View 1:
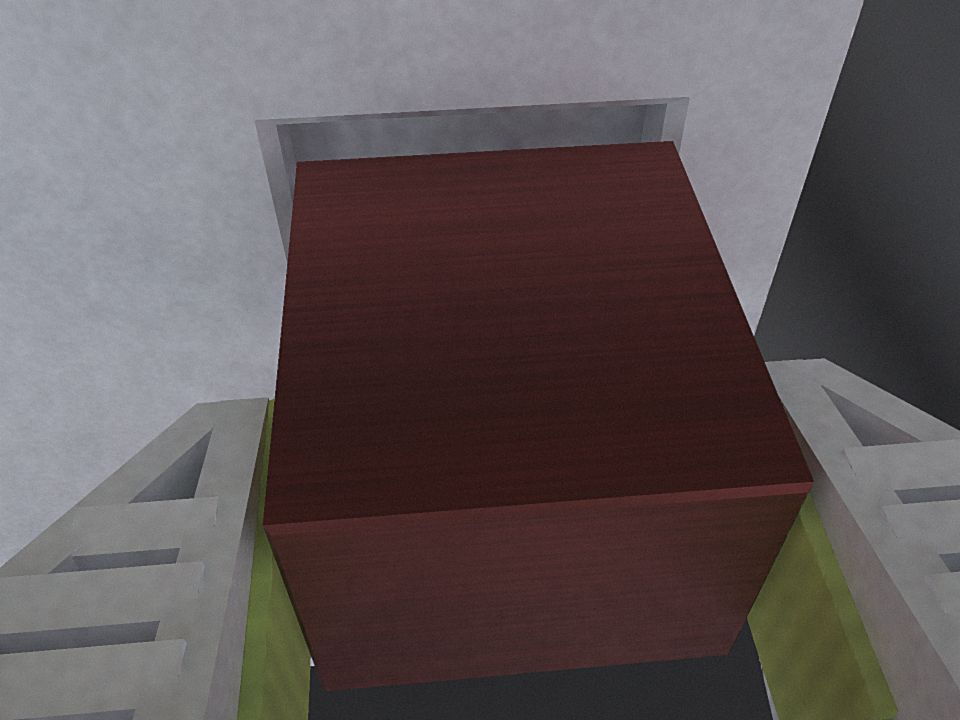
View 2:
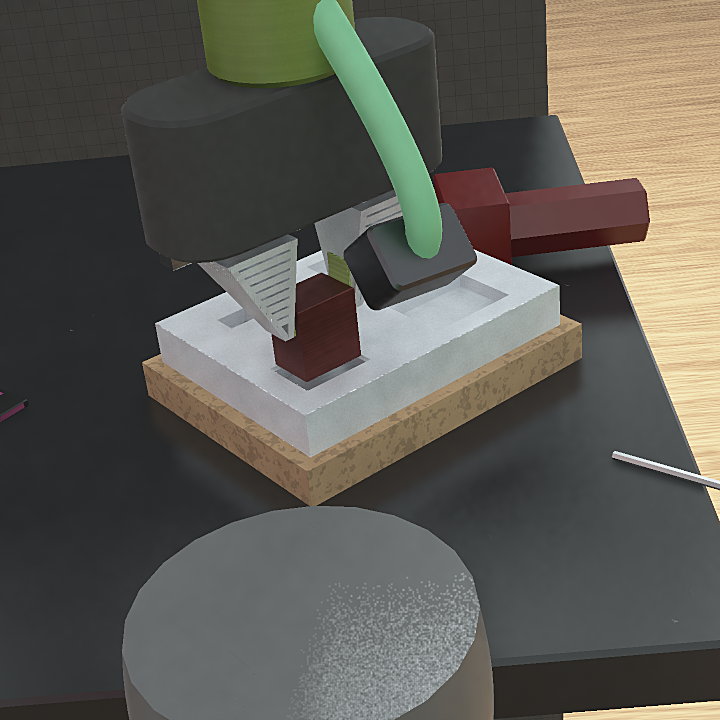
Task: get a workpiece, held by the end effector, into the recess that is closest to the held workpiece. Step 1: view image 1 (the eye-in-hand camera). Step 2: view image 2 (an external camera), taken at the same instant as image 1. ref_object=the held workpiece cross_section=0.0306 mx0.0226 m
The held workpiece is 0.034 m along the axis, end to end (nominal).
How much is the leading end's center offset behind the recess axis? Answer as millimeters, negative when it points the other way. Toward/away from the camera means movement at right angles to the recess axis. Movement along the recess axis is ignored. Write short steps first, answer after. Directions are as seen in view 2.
View 2: leading end at (318, 360), recess at (320, 364)
View 1: leading end at (487, 254), recess at (477, 239)
Let g be the gap along the axis, d the offset away from view 2's camera, and s the offset to the right in view 2
s ≈ -0.6 mm
In view 2 it looks 1.6 mm out along the axis: 0.86 g + 0.51 d = 1.6
In view 1 it looks 0.7 mm across the axis (right is positive): -0.64 d - 0.77 s = 0.7
Solving: g = 2.1 mm, d = -0.4 mm
Answer: -0.4
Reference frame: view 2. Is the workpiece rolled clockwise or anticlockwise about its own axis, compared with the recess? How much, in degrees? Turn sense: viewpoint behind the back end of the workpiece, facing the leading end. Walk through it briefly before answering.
Across its leading end, its midline runs from (291, 373) to (344, 347)
Matched to the recess, that would run from (291, 373) to (344, 347)
So it's rolled about 0°
Answer: 0°
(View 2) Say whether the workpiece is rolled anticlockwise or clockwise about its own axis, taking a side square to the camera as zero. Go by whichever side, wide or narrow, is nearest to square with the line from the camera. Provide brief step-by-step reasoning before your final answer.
Across its leading end, its midline runs from (291, 373) to (344, 347)
Square to the camera, that would run from (285, 364) to (351, 356)
So it's rolled about 34° anticlockwise
Answer: anticlockwise
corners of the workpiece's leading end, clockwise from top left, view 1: (303, 162), (666, 142), (633, 326), (338, 347)
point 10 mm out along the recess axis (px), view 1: (487, 315)
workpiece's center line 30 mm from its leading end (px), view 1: (527, 544)
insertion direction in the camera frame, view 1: [-0.09, -0.74, 0.67]
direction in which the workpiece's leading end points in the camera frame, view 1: [-0.09, -0.74, 0.67]
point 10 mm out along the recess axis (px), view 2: (317, 344)
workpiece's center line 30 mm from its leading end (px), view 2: (311, 300)
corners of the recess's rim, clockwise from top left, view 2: (274, 368), (331, 340), (366, 359), (308, 388)
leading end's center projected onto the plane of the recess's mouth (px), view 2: (319, 364)
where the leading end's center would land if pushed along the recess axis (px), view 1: (484, 238)
